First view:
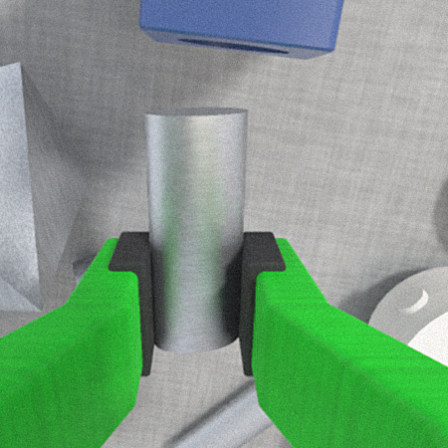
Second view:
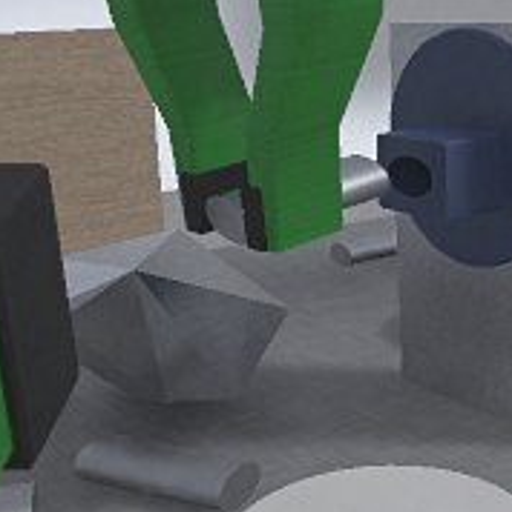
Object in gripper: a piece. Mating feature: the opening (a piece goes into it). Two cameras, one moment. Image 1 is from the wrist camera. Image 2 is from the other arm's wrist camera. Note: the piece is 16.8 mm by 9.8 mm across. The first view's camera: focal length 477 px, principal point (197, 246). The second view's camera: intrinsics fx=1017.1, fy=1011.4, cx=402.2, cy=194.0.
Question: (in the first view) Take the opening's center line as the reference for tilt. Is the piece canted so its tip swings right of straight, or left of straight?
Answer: Left
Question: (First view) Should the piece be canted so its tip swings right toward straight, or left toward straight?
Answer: Right
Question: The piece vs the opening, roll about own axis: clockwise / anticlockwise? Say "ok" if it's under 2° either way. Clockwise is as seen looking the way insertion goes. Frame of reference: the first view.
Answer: clockwise
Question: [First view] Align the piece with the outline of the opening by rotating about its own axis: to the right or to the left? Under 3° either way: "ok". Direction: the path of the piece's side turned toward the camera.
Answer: left
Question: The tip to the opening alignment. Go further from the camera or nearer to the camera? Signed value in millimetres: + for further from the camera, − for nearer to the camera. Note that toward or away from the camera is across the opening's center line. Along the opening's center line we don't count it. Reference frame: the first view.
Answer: 1.2
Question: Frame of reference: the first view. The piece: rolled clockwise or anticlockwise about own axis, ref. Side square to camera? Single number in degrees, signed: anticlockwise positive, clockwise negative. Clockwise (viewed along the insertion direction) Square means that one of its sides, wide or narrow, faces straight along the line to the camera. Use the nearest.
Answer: -13.0
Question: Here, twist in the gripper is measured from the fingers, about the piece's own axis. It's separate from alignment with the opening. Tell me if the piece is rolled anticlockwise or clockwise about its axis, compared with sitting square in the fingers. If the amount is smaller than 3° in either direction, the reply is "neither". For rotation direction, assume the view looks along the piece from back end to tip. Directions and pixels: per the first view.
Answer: clockwise
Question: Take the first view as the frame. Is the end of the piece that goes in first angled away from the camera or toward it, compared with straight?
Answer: toward
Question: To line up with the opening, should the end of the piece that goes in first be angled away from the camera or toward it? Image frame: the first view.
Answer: away
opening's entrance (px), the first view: (233, 46)
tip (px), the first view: (197, 111)
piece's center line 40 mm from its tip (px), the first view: (197, 326)
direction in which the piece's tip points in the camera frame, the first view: [0.00, -0.92, -0.40]
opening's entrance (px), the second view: (409, 176)
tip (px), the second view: (366, 175)
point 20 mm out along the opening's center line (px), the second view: (345, 187)
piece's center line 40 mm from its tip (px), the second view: (237, 217)
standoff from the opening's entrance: 10.2 mm
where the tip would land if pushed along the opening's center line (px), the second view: (398, 170)
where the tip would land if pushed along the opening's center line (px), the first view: (204, 42)
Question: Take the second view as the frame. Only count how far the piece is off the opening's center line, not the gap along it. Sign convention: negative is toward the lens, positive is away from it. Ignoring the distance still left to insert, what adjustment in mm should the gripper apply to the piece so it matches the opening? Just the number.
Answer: -4.1
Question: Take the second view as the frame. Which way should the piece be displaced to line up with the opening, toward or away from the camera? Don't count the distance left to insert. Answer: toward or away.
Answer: toward
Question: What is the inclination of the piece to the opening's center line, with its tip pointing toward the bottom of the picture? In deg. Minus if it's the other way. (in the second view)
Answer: -6.3
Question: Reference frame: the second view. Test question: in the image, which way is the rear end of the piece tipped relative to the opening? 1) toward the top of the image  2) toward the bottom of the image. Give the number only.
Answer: 2
